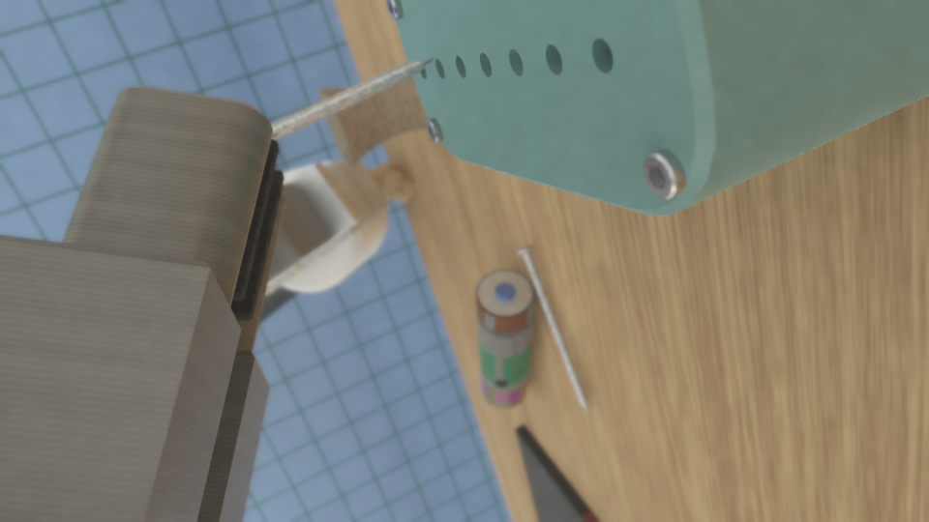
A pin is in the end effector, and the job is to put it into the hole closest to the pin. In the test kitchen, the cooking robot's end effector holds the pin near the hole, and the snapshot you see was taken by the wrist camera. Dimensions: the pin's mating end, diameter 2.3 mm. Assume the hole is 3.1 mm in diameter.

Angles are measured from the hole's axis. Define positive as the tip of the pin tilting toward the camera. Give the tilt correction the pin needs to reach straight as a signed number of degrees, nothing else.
-8.0
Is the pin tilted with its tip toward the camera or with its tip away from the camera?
It's tilted 8.0° with its tip toward the camera.
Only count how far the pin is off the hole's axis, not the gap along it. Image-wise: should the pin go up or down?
Down
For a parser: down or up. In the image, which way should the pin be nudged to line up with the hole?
down
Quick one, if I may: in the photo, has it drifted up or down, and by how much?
Up, 1.7 mm
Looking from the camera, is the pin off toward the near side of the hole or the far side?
Far side
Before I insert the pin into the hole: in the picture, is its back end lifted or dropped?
Dropped
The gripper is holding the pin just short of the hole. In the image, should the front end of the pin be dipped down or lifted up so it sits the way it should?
down
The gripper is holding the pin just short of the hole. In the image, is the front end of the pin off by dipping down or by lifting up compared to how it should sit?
up
